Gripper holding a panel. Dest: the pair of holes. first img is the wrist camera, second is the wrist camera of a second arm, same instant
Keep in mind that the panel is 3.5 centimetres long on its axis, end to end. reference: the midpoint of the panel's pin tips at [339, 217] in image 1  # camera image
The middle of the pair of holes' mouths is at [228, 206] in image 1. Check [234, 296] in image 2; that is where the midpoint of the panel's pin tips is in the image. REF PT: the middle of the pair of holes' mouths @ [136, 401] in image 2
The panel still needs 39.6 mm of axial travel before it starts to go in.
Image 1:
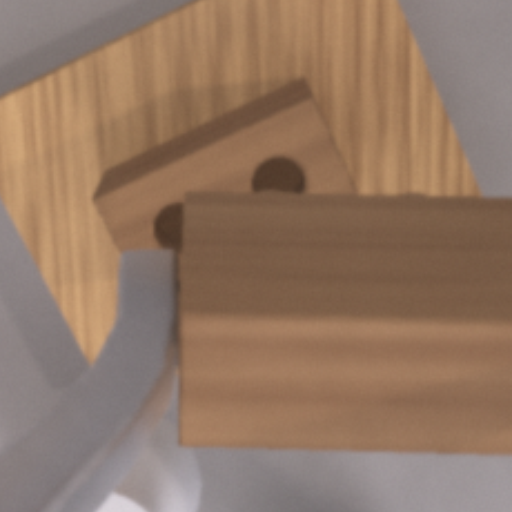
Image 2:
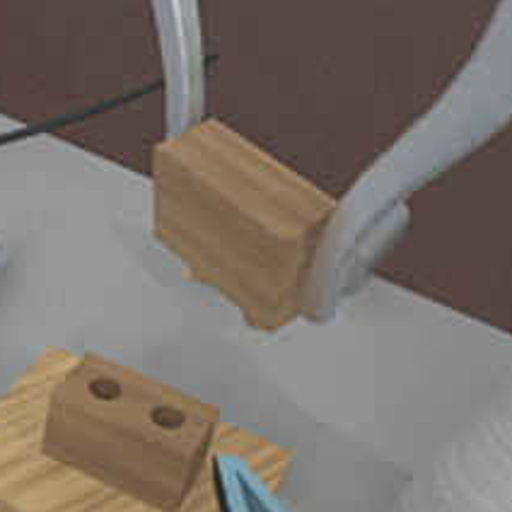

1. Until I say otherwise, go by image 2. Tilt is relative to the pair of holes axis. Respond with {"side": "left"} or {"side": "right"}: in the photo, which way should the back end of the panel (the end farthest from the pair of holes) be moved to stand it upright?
{"side": "right"}
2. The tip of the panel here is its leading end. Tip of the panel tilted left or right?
Right
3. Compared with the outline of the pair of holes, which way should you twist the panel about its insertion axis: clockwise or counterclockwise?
Twist it counterclockwise.
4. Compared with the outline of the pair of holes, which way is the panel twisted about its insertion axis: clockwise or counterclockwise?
It's twisted clockwise.
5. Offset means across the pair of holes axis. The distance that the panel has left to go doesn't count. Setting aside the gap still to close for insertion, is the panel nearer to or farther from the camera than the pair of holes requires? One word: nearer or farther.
nearer
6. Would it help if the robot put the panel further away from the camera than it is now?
Yes
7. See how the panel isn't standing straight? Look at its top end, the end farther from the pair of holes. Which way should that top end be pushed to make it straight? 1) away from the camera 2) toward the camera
1
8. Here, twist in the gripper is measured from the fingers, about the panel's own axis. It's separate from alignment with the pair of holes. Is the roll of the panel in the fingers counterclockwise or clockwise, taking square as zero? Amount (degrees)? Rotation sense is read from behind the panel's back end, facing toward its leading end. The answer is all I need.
0°
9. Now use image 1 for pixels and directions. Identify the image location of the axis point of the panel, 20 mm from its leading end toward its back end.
[355, 305]
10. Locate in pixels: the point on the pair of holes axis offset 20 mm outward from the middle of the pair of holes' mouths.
[227, 241]
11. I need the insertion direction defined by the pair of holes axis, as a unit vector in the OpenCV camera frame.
[0.06, -0.28, 0.96]
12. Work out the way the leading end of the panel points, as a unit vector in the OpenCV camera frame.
[0.04, -0.50, 0.87]
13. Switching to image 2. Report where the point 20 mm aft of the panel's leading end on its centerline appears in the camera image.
[240, 230]
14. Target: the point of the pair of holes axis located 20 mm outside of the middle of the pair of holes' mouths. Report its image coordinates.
[150, 339]
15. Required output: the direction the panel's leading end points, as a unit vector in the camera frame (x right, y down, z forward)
[0.04, 0.74, 0.67]
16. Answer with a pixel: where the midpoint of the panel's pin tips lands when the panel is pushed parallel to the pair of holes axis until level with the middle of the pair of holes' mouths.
[198, 423]
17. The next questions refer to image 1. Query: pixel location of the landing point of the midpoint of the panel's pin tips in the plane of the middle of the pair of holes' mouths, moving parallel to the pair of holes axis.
[317, 152]
